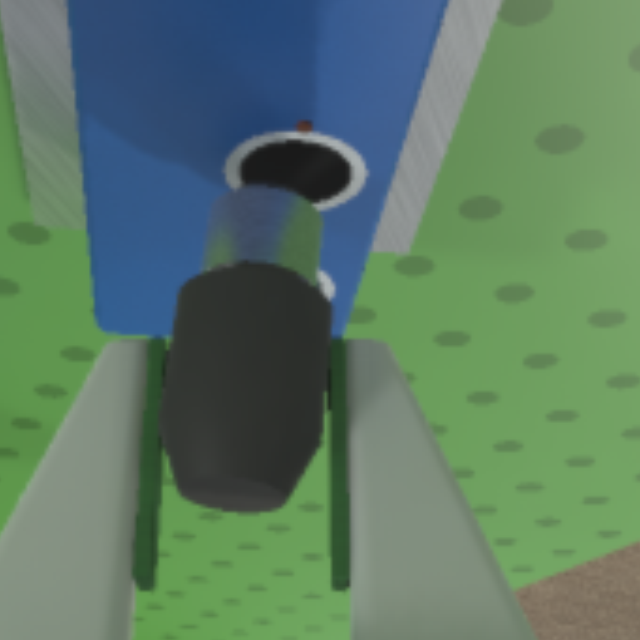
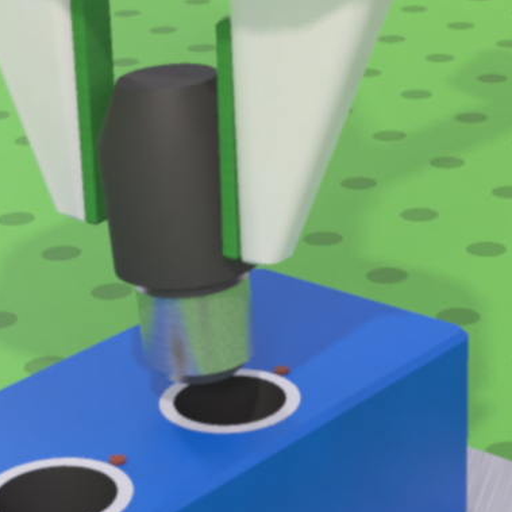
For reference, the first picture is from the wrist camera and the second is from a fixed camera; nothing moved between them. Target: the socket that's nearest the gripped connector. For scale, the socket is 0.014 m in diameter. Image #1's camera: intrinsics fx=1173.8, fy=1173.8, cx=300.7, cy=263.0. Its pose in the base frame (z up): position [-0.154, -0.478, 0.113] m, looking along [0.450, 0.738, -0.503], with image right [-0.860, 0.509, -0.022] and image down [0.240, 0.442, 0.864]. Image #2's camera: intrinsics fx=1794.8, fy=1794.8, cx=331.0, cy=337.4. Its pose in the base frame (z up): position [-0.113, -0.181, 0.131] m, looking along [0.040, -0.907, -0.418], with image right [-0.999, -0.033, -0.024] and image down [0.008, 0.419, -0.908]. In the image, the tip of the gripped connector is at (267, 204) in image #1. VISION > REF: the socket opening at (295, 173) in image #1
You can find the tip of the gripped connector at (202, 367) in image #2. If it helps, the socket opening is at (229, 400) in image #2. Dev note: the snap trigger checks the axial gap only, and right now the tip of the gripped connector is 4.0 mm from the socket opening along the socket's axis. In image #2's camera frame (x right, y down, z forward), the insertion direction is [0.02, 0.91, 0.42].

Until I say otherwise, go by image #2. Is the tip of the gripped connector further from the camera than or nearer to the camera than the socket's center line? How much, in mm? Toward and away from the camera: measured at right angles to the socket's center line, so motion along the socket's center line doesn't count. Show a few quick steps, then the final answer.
Image #2: tip at (202, 367), socket at (229, 400)
Image #1: tip at (267, 204), socket at (295, 173)
Let g be the gap along the axis, d the offset away from image #2's camera, and s the offset to the right in image #2
s ≈ -3.1 mm
In image #2 it looks 4.1 mm out along the axis: 0.89 g + 0.45 d = 4.1
In image #1 it looks 3.8 mm out along the axis: 0.82 g - 0.44 d - 0.35 s = 3.8
Solving: g = 4.0 mm, d = 1.2 mm
So: Further, 1.2 mm
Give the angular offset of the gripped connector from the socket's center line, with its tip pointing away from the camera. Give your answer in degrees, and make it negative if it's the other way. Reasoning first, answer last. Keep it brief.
If it were straight, the gripped connector would be seen about 65° from end-on
It's seen about 67° from end-on
Its back end leans 67 - 65 = 2° further from the camera, so its tip points nearer to the camera
So: -2
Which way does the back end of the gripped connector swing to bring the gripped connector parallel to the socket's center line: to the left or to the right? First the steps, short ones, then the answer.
Tip at (202, 367)
30 mm back along its center line: (173, 132)
If it were straight, that would be at (188, 134)
The difference has a component of 15.1 px to the left
At about 8.65 px/mm, that's 15.1 / 8.65 = 1.7 mm
Its back end leans asin(1.7 / 30) = 3° that way, so its tip points to the right
So: Right
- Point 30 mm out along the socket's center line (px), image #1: (288, 399)
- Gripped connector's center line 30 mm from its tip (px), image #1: (239, 436)
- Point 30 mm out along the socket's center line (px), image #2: (217, 169)
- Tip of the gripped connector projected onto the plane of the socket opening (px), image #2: (204, 396)
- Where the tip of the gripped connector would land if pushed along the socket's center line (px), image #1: (269, 177)
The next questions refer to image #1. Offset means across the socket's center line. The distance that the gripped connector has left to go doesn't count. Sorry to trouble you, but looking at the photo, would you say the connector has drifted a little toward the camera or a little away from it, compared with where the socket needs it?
away
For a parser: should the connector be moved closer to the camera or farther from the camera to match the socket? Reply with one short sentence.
It should be moved closer to the camera.
